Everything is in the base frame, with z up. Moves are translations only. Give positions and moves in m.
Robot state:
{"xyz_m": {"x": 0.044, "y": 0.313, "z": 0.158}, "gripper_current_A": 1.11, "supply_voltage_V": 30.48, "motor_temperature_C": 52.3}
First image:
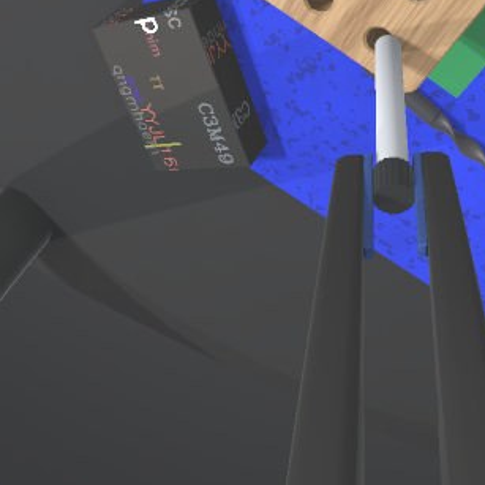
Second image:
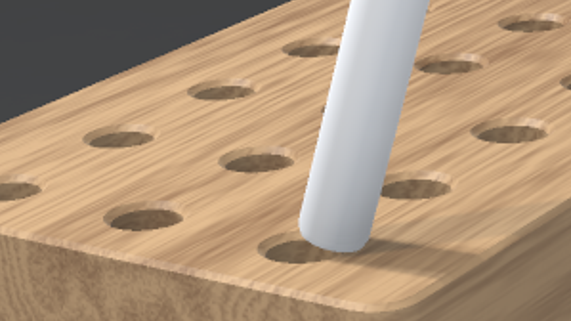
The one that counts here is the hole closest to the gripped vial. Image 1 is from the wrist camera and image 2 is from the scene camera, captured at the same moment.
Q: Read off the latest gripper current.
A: 1.11 A

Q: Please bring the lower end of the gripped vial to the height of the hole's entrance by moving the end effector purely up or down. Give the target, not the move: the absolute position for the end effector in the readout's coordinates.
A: {"x": 0.044, "y": 0.313, "z": 0.157}

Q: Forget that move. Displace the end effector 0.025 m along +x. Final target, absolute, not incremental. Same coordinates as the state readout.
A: {"x": 0.069, "y": 0.313, "z": 0.158}
